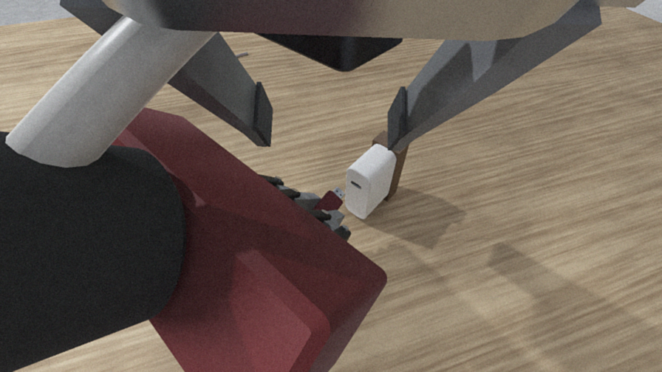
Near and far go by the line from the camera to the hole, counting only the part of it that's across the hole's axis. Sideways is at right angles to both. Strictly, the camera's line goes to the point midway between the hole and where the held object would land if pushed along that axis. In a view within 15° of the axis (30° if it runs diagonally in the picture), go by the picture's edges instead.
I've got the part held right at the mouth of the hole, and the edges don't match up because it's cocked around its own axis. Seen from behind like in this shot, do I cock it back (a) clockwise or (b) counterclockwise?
b

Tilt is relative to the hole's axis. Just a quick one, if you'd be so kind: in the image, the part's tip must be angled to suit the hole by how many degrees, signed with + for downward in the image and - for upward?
+7°

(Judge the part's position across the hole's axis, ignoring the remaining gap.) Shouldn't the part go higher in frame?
No

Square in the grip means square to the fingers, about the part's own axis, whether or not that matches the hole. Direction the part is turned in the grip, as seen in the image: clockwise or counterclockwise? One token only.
clockwise
